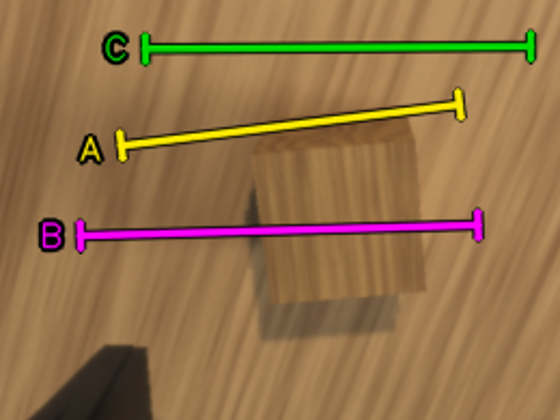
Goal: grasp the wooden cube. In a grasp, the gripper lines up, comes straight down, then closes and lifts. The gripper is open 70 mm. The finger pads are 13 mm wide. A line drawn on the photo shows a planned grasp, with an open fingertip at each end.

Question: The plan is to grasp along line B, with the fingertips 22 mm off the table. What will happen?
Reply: It's held firmly, and lifts cleanly.
